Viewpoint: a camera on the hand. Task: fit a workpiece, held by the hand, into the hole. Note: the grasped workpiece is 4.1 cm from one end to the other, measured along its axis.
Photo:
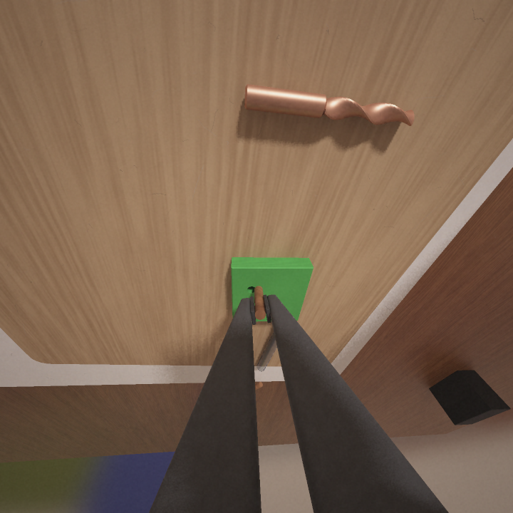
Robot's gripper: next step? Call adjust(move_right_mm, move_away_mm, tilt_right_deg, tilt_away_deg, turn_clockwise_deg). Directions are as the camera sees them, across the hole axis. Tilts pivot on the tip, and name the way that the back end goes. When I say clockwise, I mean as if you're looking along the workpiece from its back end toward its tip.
adjust(-6.1, 0.7, 1, 22, 0)

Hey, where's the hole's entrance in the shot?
[251, 289]

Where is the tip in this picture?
[258, 289]

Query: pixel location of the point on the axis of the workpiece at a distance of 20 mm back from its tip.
[259, 300]

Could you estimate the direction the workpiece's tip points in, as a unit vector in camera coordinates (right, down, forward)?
[-0.02, -0.23, 0.97]

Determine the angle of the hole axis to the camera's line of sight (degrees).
45.5

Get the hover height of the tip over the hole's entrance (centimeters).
0.2

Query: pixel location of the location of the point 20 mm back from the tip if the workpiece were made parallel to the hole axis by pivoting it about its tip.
[260, 308]

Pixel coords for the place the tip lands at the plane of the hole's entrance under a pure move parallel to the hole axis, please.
[258, 288]

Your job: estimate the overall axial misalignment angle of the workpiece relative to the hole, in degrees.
22.3
